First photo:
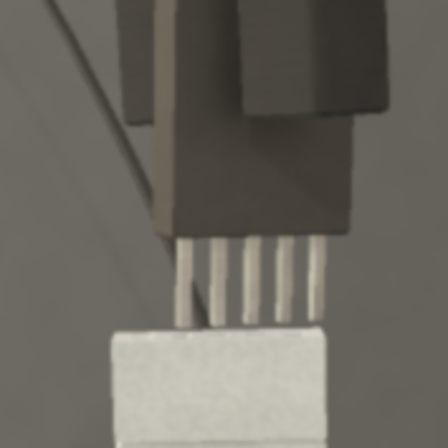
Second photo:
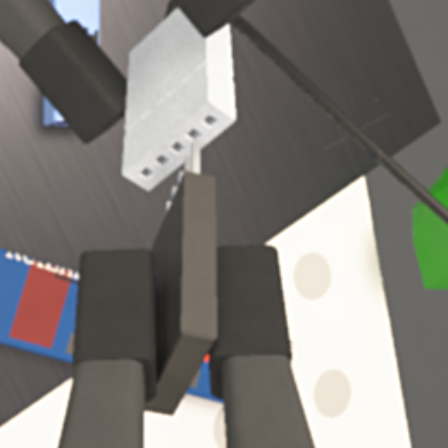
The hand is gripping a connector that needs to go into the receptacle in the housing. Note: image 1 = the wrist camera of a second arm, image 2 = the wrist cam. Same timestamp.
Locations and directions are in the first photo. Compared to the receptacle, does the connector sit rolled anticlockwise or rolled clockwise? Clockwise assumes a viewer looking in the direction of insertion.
Anticlockwise

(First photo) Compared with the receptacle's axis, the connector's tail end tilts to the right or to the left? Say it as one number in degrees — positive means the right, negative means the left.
+2

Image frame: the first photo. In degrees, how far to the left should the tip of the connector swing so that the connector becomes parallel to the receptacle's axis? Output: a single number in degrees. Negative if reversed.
-2

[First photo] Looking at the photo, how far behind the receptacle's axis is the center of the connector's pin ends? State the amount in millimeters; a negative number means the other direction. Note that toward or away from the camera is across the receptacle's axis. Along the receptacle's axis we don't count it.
+4

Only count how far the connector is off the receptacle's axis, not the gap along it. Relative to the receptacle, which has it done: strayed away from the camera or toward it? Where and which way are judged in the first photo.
away

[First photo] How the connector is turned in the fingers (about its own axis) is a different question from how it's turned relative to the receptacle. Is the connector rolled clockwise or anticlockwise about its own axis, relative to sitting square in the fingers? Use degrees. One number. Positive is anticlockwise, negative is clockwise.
-18

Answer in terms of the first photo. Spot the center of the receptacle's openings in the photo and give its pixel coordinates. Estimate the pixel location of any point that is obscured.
[217, 335]

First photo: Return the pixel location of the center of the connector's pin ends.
[250, 323]

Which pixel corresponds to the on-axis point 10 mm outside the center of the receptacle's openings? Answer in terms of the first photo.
[215, 226]

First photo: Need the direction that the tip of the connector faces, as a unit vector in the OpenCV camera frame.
[-0.01, 0.99, 0.14]

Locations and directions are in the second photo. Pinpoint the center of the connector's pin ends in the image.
[182, 174]

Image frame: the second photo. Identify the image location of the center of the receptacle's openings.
[177, 148]

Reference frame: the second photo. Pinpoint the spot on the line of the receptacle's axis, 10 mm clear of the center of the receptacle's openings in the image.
[177, 195]

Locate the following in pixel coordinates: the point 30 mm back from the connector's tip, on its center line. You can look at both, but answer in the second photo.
[178, 339]

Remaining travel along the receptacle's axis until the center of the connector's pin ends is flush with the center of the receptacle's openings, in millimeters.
0 mm

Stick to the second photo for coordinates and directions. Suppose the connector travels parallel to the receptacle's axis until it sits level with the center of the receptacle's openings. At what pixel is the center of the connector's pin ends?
[182, 171]

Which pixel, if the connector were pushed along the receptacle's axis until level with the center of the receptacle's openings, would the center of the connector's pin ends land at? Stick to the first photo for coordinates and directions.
[250, 327]

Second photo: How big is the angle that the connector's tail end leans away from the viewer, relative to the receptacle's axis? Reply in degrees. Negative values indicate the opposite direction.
+2

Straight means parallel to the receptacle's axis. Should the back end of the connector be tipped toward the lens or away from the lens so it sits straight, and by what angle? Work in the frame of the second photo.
Toward the lens, 2°
